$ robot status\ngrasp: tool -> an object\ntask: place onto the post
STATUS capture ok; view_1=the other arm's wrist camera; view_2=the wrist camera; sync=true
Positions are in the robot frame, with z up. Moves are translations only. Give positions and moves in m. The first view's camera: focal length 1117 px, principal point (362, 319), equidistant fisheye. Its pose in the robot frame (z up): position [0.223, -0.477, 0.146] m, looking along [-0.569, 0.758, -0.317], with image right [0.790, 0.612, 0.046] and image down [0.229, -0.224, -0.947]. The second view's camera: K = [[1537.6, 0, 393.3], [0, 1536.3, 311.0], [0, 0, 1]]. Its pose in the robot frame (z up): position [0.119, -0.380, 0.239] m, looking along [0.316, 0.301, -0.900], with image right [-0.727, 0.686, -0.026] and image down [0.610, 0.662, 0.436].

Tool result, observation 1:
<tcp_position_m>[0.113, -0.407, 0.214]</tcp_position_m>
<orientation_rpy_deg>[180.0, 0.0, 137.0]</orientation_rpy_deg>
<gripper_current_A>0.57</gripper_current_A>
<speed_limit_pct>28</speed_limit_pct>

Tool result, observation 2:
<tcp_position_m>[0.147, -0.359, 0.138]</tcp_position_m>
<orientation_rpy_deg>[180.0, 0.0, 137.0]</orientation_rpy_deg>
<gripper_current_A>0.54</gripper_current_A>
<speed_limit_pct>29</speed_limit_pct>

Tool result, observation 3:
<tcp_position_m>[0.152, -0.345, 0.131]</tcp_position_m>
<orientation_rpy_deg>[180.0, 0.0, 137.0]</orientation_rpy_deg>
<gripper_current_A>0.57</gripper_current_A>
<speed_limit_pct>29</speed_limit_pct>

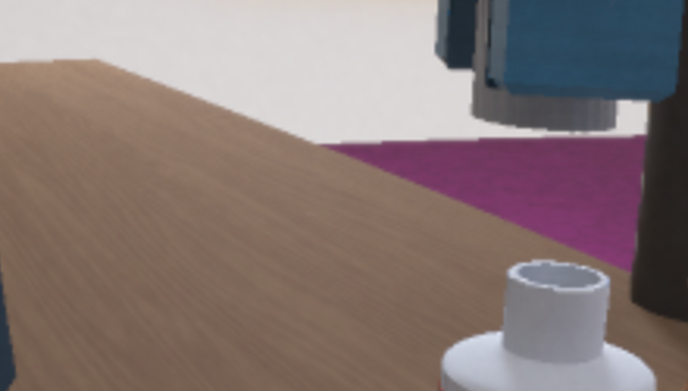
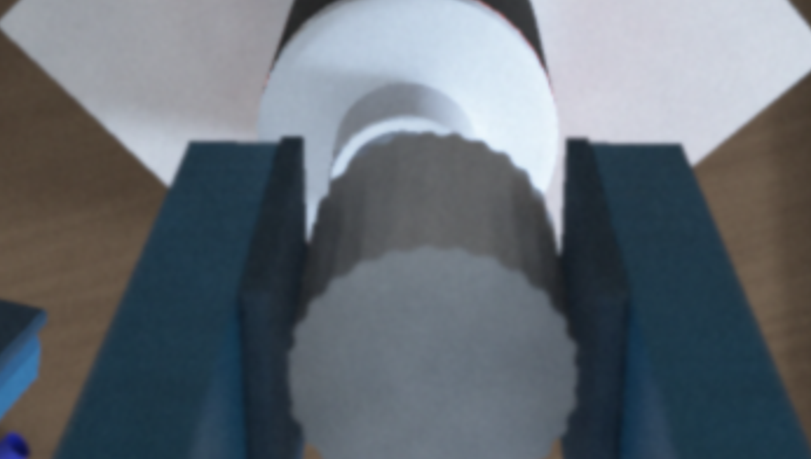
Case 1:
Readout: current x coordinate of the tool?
0.152 m
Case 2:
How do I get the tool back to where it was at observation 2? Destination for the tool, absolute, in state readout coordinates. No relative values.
[0.147, -0.359, 0.138]
